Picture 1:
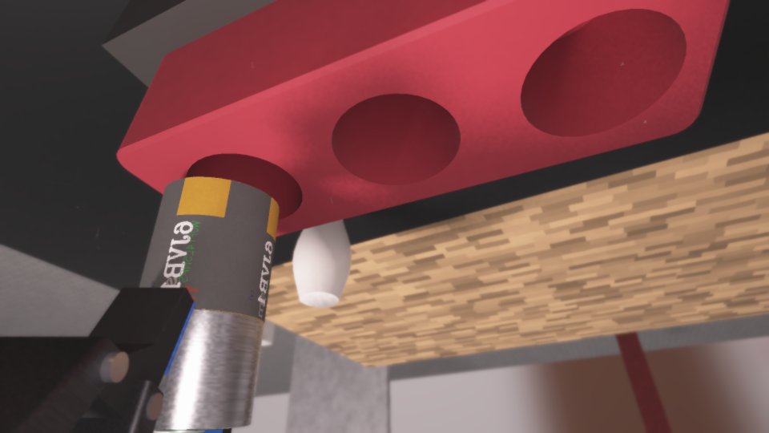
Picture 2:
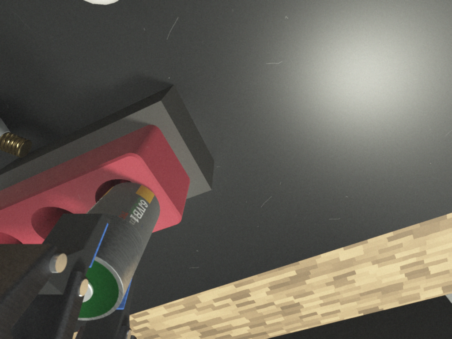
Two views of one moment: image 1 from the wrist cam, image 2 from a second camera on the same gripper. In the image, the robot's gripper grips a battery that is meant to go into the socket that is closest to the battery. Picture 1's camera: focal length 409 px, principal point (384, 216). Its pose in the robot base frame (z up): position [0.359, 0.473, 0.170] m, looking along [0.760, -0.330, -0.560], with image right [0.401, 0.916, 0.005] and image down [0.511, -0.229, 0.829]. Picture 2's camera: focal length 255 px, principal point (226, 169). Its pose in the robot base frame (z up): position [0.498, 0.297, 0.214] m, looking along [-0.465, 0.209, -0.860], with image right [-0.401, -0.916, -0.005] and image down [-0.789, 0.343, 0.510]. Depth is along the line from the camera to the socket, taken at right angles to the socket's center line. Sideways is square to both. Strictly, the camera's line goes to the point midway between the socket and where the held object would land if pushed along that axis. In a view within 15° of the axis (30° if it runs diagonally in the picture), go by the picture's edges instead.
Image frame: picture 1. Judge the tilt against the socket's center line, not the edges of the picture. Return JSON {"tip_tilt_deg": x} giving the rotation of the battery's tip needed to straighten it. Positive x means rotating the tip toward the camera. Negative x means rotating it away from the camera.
{"tip_tilt_deg": -10}

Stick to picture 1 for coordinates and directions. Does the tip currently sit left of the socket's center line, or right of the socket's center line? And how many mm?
Left, 5.4 mm

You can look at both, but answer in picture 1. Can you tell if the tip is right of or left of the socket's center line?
Left

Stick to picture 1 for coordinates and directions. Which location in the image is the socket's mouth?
(246, 191)

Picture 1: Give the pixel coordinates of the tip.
(224, 202)

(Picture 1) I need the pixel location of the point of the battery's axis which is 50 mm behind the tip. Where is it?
(190, 377)

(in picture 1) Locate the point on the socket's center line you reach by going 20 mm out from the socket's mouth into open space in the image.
(233, 247)

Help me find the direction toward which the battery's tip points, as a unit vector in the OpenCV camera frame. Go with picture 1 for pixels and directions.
[0.02, -0.92, 0.40]

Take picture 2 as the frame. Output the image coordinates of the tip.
(132, 207)

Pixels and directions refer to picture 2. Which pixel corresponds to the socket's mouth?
(124, 203)

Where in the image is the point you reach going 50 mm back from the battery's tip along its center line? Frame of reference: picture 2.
(91, 267)

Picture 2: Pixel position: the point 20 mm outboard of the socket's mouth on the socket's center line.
(111, 226)

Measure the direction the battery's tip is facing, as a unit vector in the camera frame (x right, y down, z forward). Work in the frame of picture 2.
[-0.02, -0.34, 0.94]

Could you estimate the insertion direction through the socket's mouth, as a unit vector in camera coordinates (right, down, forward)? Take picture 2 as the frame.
[0.01, -0.51, 0.86]

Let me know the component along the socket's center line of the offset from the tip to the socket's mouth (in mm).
4.1 mm

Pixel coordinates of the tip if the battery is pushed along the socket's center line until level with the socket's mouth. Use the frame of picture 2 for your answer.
(134, 203)

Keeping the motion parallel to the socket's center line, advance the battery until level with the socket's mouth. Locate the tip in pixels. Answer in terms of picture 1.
(227, 191)
